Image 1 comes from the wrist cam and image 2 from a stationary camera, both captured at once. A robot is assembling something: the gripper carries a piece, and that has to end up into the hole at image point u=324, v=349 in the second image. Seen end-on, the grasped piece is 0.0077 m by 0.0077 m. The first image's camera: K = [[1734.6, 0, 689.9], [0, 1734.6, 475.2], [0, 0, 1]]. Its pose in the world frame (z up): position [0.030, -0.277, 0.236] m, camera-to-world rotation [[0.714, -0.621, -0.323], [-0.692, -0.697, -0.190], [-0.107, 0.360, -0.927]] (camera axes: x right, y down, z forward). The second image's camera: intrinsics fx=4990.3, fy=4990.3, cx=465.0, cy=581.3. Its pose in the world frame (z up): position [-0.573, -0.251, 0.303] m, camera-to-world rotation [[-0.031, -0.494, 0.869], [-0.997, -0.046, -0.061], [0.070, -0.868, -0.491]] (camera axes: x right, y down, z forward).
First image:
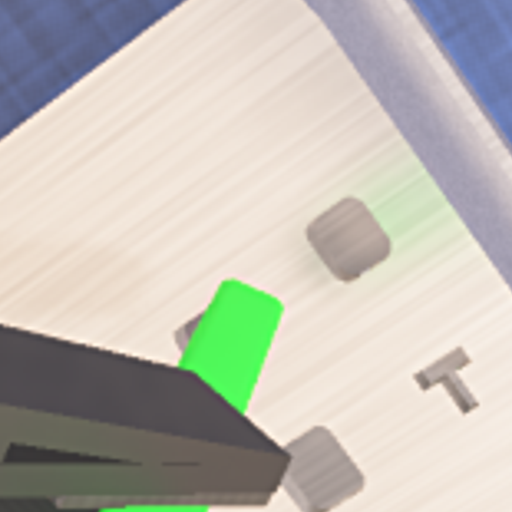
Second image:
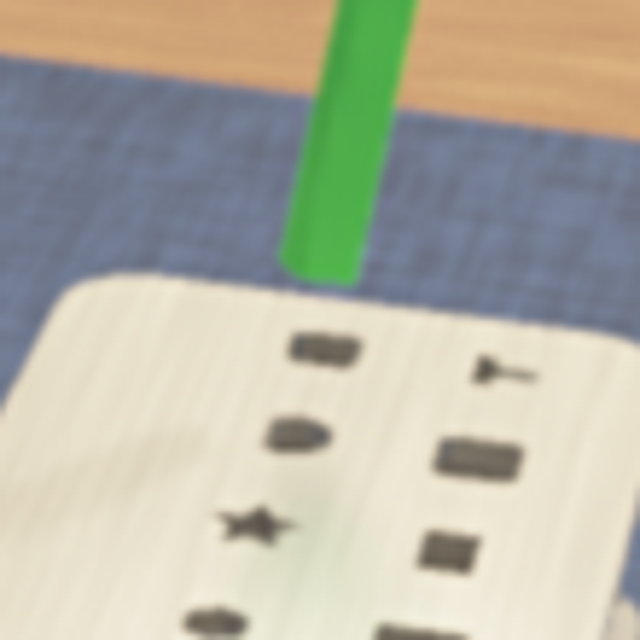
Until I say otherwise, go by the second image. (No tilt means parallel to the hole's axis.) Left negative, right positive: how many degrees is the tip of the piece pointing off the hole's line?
-9°

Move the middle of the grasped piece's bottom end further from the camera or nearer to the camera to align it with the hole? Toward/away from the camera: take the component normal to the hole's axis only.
further

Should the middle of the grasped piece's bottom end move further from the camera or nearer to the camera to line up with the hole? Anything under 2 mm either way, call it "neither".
further

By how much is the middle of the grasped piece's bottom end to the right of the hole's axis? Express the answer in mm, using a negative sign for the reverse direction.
-1.4

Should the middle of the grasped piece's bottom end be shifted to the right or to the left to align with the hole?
right

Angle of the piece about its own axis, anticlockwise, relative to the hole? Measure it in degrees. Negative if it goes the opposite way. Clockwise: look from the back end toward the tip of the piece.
28

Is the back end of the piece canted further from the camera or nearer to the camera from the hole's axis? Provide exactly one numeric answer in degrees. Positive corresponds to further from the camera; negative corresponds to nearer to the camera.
9

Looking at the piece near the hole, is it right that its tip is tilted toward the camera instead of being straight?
Yes
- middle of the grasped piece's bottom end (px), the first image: (243,317)
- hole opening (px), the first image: (348,239)
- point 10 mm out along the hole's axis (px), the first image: (323,260)
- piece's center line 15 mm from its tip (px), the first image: (224,357)
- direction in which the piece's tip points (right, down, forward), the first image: [-0.11, -0.37, 0.92]
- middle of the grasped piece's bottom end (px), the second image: (317,270)
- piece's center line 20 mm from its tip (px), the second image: (354,104)
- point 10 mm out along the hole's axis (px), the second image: (329,272)
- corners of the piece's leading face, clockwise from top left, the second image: (275,255), (337,262), (359,285), (296,279)
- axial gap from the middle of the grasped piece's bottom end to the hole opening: 15.0 mm
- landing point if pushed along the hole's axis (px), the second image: (310,387)
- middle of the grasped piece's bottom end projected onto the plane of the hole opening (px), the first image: (285,283)

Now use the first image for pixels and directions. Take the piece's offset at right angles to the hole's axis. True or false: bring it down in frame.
False

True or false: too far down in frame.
True
